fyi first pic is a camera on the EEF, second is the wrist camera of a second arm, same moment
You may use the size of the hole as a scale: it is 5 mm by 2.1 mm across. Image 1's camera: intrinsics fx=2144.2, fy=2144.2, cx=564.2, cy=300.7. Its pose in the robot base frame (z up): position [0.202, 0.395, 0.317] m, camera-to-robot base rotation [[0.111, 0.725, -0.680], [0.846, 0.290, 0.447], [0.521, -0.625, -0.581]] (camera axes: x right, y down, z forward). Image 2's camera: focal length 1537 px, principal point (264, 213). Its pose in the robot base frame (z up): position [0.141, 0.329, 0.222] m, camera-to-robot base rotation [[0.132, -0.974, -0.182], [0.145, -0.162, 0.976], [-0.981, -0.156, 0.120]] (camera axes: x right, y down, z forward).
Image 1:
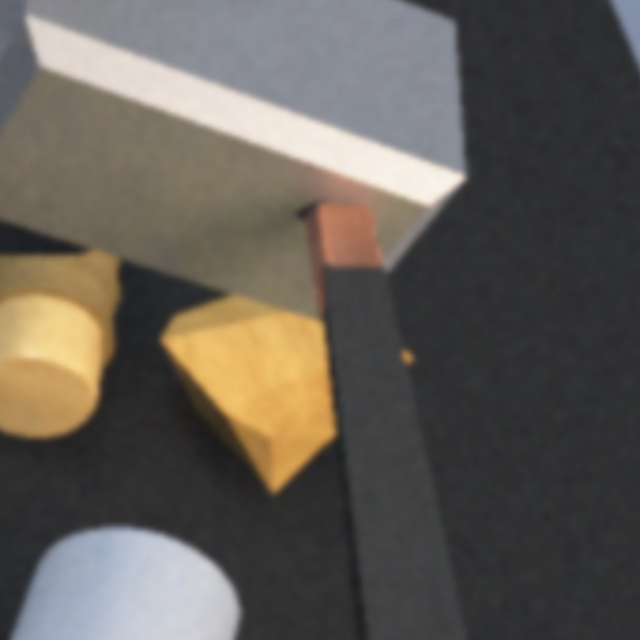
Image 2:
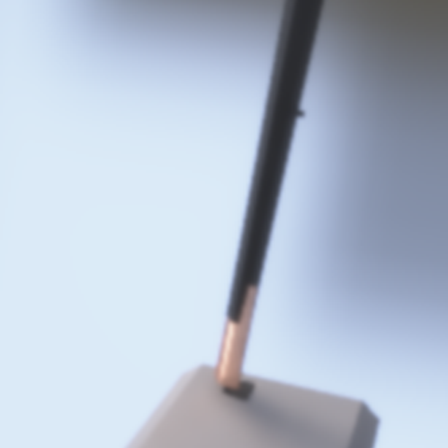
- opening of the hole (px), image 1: (336, 219)
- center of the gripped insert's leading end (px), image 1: (341, 212)
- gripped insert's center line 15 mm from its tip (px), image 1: (374, 411)
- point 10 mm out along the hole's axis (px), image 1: (339, 344)
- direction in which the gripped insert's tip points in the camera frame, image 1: [-0.19, -0.79, 0.59]
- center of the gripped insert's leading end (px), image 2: (225, 381)
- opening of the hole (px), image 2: (238, 388)
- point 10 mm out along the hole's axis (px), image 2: (263, 263)
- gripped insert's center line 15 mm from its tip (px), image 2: (265, 189)
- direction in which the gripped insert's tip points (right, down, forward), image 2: [-0.20, 0.98, 0.07]
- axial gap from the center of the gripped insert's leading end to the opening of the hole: 0.0 cm
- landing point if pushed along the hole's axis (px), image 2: (224, 386)
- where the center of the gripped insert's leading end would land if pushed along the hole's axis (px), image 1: (341, 207)
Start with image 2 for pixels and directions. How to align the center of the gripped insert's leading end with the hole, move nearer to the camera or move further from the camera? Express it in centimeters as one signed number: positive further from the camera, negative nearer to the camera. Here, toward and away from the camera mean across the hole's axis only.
0.0
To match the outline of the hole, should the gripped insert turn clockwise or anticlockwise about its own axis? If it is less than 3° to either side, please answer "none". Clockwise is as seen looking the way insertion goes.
clockwise
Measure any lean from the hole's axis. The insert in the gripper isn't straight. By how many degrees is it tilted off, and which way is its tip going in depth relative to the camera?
7°, tip toward the camera
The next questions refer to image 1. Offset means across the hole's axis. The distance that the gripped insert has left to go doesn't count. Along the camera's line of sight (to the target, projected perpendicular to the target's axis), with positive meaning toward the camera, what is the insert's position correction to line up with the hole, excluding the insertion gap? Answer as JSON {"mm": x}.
{"mm": -1}
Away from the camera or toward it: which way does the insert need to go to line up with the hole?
away
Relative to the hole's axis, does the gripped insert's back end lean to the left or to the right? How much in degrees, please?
6° right
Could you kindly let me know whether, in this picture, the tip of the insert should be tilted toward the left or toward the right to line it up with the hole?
The tip should be tilted toward the right.
